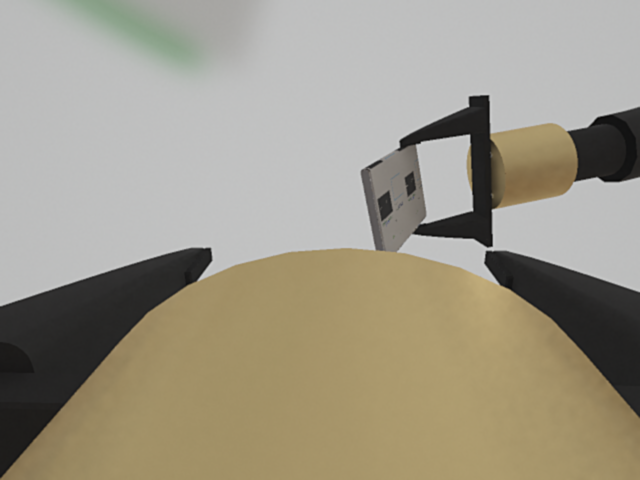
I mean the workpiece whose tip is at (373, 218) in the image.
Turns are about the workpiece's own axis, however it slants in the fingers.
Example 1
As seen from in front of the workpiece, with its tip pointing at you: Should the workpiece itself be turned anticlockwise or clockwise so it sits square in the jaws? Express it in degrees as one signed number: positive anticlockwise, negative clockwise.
-4
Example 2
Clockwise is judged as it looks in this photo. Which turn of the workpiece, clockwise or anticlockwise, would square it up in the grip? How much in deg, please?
clockwise, 4 degrees
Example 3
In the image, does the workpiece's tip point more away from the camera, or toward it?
toward
